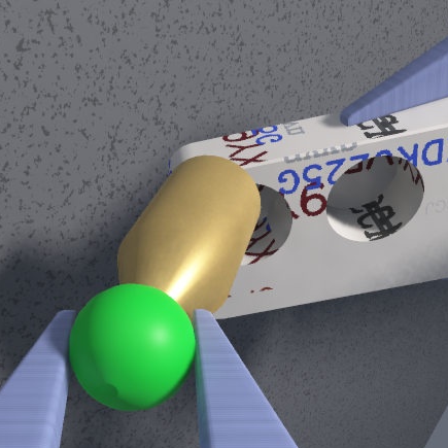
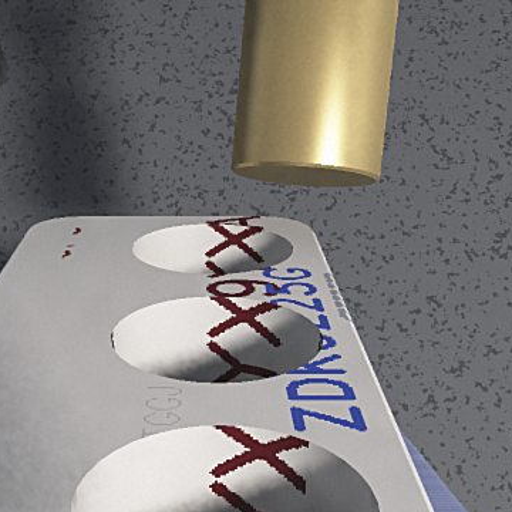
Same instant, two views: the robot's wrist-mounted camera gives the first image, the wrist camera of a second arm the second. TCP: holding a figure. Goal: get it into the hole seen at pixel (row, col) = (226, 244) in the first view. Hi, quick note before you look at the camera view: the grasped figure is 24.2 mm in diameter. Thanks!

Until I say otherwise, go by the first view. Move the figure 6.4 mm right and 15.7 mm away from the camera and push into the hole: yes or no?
No. Swing the figure's rear end 20 degrees right and 7 degrees away from the camera, pivoting on its leading end. Then make that move, and push it straight in.

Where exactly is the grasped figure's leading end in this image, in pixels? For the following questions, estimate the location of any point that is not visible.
[212, 200]

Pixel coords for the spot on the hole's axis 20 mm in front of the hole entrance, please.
[257, 268]

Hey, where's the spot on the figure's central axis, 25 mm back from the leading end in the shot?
[183, 254]

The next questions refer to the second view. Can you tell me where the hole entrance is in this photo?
[212, 246]

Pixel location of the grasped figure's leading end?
[304, 177]

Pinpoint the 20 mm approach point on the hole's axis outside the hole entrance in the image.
[213, 117]

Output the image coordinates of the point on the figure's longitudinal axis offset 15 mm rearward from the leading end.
[313, 82]

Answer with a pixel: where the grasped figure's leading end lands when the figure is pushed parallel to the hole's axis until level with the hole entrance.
[301, 232]

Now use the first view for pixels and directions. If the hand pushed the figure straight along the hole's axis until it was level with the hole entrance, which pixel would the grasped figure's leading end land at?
[208, 183]

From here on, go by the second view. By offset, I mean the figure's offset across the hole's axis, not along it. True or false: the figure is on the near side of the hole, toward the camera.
False

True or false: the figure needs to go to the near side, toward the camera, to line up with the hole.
True

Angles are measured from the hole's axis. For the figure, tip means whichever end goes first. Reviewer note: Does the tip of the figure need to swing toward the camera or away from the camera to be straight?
The tip needs to swing 20° away from the camera.

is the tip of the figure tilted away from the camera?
no

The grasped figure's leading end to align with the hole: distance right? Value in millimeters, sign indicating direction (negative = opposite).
-14.5

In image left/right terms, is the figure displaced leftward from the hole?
No
